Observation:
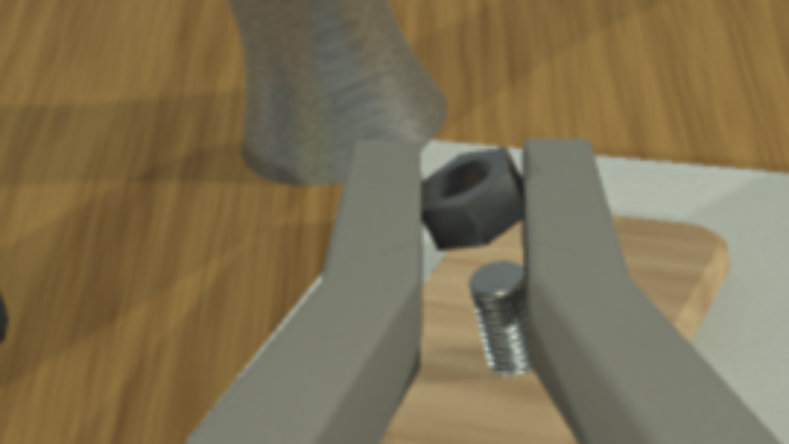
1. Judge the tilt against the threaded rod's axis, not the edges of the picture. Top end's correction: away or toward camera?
toward
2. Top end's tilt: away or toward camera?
away
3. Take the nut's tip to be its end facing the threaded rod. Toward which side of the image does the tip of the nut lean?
Right
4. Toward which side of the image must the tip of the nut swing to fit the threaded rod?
Left
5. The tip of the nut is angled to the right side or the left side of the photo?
It is angled to the right side.
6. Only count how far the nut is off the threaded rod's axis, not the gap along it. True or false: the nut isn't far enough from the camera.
True
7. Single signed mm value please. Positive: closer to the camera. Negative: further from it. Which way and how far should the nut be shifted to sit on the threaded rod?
-1
